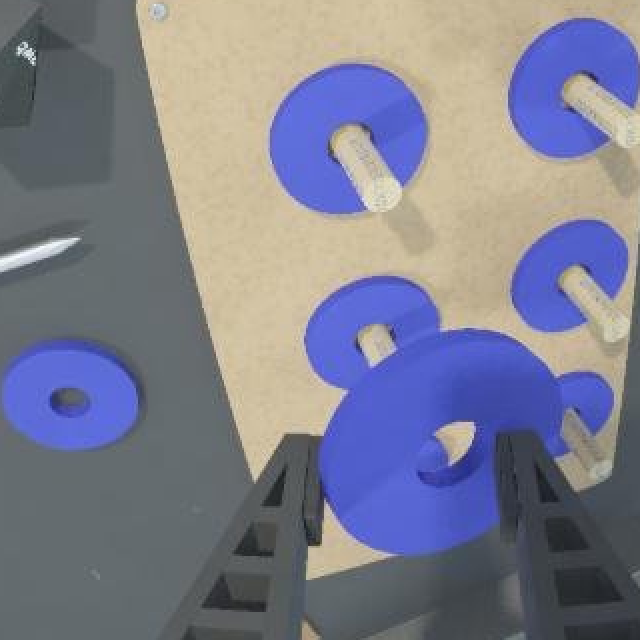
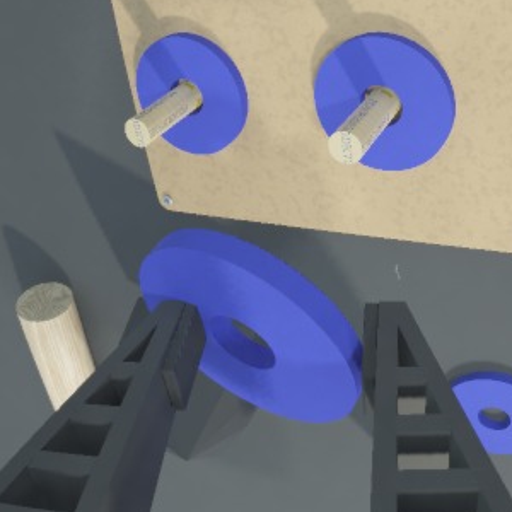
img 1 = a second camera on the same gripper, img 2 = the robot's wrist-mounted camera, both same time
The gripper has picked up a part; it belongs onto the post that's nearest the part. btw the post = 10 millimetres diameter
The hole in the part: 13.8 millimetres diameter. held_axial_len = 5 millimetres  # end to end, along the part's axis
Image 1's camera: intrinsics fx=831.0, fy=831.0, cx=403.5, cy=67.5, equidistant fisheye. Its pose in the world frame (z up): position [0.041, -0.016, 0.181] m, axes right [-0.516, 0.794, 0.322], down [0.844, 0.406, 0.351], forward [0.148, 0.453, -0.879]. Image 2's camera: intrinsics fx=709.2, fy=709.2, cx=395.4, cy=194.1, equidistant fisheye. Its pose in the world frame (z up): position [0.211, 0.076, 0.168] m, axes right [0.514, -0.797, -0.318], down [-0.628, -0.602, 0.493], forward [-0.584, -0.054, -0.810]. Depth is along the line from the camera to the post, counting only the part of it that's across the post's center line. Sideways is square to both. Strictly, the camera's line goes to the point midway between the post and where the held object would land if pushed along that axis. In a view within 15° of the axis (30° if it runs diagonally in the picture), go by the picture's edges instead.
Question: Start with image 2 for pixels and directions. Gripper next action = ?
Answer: Swing the part's back end 12° closer to the camera, pivoting on its leading end. Shift the part 8.4 mm left and 12.1 mm farther from the camera. Then slide it straight on.
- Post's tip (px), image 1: (382,195)
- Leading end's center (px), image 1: (439,440)
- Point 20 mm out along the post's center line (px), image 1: (409,237)
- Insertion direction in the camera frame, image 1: [-0.32, -0.35, 0.88]
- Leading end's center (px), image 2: (256,323)
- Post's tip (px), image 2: (345,148)
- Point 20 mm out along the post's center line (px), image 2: (314,183)
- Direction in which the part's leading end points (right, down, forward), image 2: [0.41, -0.62, 0.67]
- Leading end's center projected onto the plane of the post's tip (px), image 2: (393,138)
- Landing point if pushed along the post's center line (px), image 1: (329,221)
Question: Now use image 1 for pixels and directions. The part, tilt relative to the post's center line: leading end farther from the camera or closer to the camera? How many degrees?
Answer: Farther, 7°
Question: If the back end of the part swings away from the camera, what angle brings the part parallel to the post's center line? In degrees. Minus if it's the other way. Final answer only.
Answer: 7
